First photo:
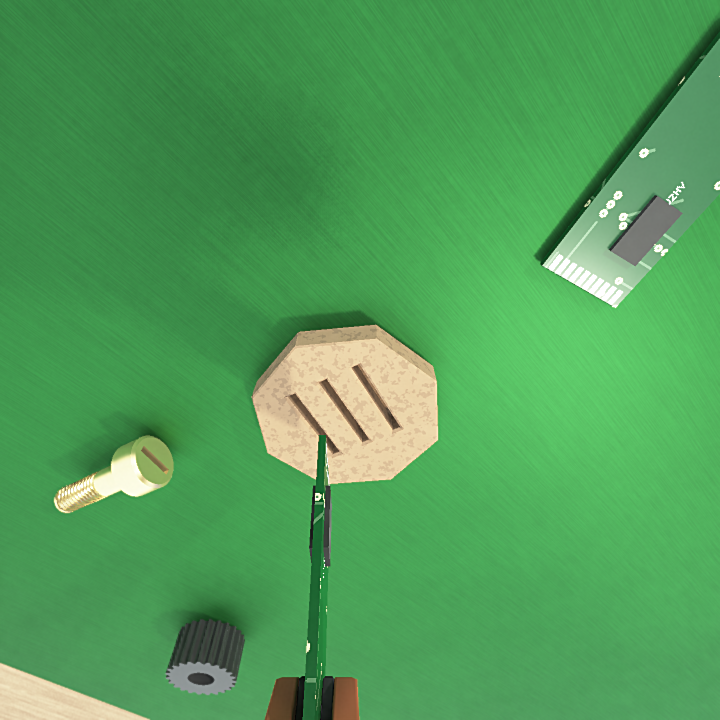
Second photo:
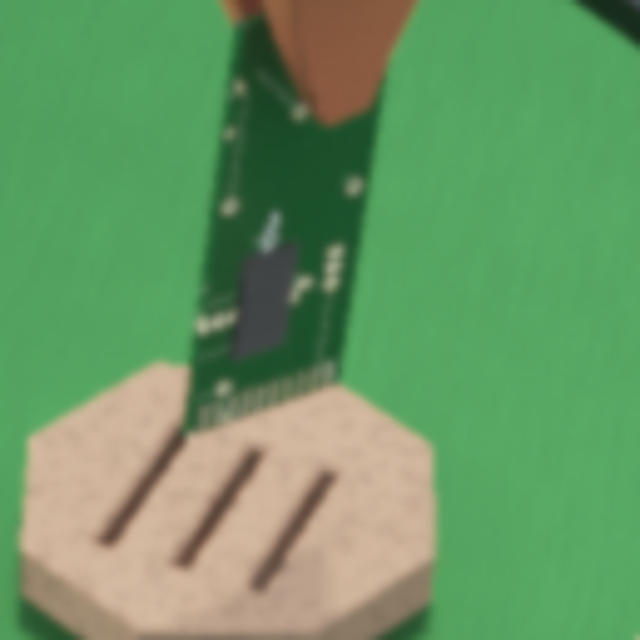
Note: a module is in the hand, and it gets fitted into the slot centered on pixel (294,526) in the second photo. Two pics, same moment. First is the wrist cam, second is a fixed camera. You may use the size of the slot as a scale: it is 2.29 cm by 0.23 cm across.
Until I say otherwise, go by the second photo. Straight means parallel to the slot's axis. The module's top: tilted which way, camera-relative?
Away from the camera.
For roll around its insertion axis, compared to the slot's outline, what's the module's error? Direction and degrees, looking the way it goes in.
Clockwise 28°
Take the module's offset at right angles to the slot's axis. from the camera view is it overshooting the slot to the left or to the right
to the left
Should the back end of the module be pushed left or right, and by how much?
Left, 5°
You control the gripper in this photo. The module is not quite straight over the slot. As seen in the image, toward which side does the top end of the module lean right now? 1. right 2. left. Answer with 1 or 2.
1
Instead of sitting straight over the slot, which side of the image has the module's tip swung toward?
Left
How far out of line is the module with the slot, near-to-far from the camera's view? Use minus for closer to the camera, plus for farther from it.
+2 mm
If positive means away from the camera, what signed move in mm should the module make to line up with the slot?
-2 mm
